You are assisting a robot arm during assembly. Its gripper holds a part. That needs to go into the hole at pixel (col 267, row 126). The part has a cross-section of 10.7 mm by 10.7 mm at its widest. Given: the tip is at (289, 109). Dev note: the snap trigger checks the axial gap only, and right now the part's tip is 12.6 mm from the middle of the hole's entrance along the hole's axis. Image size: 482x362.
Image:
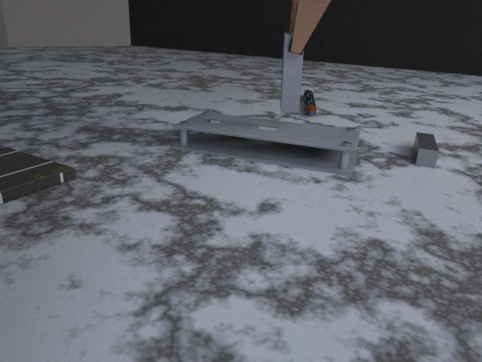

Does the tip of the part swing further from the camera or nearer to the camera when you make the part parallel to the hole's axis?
nearer
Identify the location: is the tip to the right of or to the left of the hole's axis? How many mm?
right, 13 mm
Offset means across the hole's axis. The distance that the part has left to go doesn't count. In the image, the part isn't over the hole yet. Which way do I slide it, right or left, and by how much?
Left, 13 mm
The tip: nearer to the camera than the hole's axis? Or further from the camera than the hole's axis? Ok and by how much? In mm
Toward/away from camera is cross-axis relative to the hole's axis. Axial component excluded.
Can't tell exactly from this view: somewhere between 10 mm nearer and 2 mm further. A closer look or another angle would help.
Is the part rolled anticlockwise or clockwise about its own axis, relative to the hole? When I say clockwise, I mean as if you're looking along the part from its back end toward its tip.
anticlockwise
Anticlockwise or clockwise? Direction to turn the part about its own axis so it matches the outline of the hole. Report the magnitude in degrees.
clockwise, 17°
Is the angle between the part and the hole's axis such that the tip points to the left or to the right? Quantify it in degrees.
right, 2°
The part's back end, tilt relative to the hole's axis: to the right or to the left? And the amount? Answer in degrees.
left, 2°
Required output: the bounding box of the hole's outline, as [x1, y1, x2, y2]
[255, 123, 279, 130]
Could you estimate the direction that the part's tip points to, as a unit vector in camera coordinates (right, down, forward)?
[0.00, 0.89, 0.45]
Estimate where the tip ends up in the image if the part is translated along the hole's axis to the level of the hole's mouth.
(287, 129)
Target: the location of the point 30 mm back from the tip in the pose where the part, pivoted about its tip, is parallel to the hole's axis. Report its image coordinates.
(294, 58)
